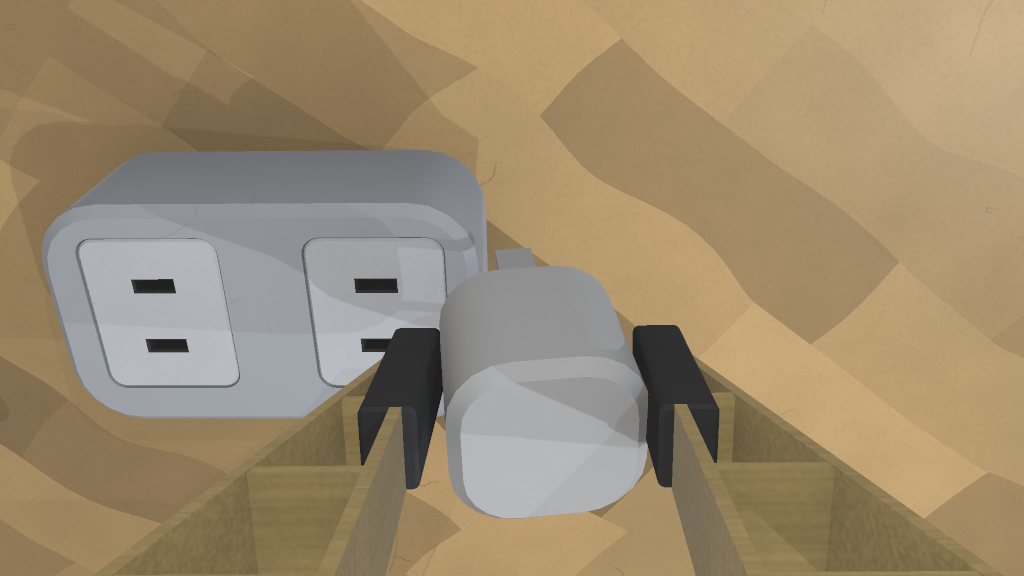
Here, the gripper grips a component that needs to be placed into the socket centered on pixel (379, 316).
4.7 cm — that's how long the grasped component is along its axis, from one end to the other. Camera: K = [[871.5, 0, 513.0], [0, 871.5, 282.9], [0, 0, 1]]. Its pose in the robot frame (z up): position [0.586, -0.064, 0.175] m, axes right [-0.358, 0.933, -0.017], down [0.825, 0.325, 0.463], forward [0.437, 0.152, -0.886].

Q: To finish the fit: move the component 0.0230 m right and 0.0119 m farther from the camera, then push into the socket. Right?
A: No. That move goes the wrong way. Swing the component's rear end 7° left, pivoting on its tip. Move the component 0.0230 m left and 0.0119 m farther from the camera. Then slide it straight in.

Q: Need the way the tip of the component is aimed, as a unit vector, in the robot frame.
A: [0.03, -0.12, -0.99]

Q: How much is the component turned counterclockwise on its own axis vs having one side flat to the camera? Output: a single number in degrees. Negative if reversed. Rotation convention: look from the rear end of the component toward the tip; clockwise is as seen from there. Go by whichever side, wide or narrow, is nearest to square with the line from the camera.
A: -10

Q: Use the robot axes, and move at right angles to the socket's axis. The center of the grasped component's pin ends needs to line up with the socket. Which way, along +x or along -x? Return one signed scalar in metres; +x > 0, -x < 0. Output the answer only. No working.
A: 0.0158

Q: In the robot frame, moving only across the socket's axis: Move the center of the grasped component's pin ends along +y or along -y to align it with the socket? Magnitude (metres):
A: -y, 0.0206 m

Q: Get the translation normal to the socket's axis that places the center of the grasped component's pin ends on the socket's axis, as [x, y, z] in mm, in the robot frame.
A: [15.8, -20.6, 0.0]
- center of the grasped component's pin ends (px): (513, 283)
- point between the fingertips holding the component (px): (536, 359)
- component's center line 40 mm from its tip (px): (543, 419)
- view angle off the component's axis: 29°
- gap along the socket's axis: 0.0006 m
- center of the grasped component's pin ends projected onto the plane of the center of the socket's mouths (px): (513, 281)
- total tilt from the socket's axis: 7°
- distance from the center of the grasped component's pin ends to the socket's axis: 0.0259 m
